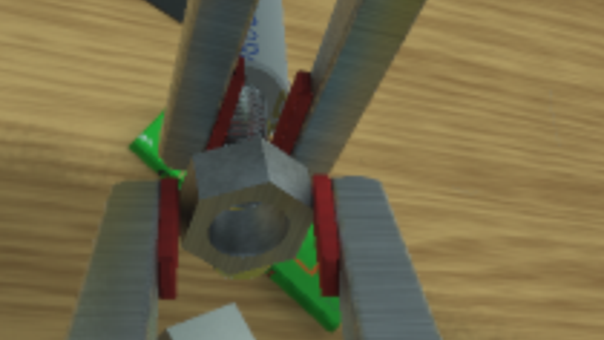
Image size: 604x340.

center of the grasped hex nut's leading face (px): (240, 183)
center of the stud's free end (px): (241, 256)
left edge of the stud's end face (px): (208, 256)
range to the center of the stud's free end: 15.0 cm
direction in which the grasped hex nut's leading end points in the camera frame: [-0.11, -0.74, 0.67]
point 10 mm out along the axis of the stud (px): (242, 315)
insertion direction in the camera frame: [0.02, -0.62, 0.78]
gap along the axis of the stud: 1.5 mm
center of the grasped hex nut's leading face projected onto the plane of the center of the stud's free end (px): (240, 175)
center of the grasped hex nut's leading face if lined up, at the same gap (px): (241, 264)

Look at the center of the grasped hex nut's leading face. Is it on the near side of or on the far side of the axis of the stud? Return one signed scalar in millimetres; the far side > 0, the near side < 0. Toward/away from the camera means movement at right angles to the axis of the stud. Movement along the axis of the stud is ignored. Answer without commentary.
-11.6

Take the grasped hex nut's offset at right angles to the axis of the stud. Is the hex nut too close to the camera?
Yes.

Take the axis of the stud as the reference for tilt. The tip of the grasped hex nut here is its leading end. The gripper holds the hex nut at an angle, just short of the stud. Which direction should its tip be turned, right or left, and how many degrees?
Right, 7 degrees

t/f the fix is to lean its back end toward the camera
true

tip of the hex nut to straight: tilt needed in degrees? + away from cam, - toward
+9°
